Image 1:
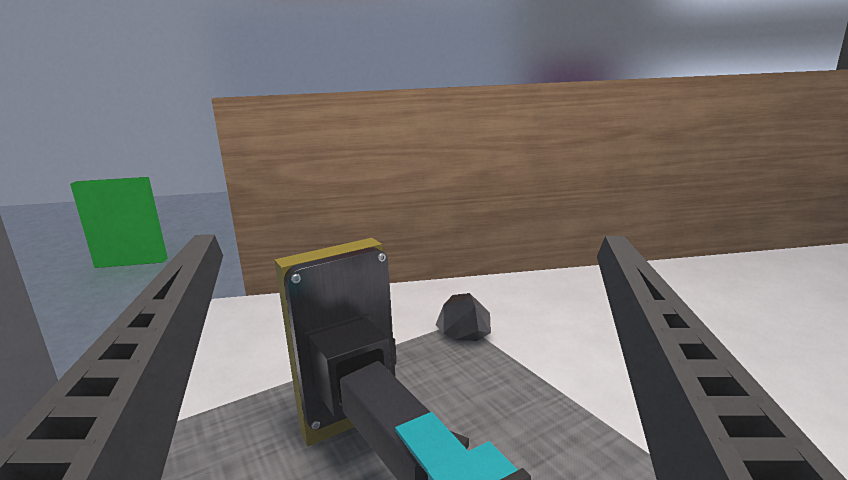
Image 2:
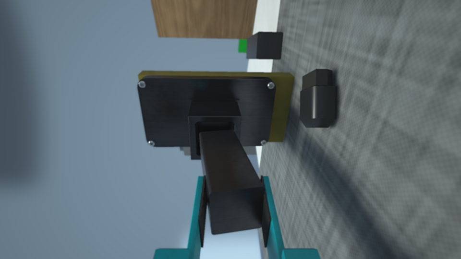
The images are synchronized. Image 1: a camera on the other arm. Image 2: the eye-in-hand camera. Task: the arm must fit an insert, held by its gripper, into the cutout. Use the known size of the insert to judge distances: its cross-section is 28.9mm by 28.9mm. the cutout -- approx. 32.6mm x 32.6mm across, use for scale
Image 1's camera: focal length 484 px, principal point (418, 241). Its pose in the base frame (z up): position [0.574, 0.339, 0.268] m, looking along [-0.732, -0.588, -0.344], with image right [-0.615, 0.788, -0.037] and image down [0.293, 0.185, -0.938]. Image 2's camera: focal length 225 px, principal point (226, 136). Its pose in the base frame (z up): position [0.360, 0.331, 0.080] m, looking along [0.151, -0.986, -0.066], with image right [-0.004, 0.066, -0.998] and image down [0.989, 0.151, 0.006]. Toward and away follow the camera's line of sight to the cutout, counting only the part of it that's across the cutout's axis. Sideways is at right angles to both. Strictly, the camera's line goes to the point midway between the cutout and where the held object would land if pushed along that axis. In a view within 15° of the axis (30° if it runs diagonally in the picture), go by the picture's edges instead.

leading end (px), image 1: (361, 386)
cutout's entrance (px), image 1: (361, 377)
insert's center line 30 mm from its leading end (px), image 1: (387, 415)
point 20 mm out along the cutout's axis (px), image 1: (375, 393)
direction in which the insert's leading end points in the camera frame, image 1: [-0.60, -0.36, 0.72]
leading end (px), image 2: (217, 146)
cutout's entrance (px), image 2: (214, 139)
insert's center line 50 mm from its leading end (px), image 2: (228, 181)
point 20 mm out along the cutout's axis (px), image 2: (215, 152)
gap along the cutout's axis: 6.5 mm
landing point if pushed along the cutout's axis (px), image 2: (217, 142)
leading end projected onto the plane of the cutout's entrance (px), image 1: (357, 381)
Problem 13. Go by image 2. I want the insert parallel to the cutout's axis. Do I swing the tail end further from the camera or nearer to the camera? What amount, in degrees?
further, 5°
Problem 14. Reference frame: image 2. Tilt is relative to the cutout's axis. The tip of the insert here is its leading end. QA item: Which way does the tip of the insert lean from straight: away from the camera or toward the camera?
The tip leans 5° away from the camera.
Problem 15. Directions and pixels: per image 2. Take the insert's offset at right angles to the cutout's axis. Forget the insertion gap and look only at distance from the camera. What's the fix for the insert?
Move it toward the camera.
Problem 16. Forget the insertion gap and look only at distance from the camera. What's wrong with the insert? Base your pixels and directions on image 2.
Too far from the camera.
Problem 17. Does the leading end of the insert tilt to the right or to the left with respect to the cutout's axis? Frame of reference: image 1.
left
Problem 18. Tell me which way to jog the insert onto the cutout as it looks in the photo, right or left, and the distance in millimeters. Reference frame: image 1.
Right, 3.8 millimeters
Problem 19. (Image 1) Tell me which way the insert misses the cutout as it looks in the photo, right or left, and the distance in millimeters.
Left, 3.8 millimeters
